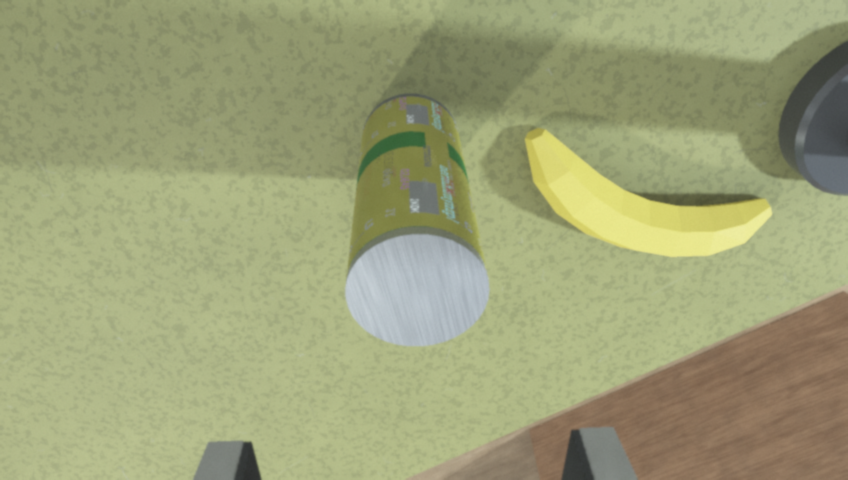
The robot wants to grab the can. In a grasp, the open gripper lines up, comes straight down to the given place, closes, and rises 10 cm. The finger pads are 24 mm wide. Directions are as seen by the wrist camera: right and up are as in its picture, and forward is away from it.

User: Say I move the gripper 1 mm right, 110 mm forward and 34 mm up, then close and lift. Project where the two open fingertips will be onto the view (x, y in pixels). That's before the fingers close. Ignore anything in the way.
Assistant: (335, 286) and (503, 281)

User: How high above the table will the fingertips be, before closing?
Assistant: 112 mm

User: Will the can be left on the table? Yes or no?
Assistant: No

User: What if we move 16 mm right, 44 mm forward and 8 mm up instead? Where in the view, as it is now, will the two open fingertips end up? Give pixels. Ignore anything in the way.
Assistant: (353, 391) and (582, 383)

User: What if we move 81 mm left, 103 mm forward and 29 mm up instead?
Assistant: (127, 299) and (302, 294)
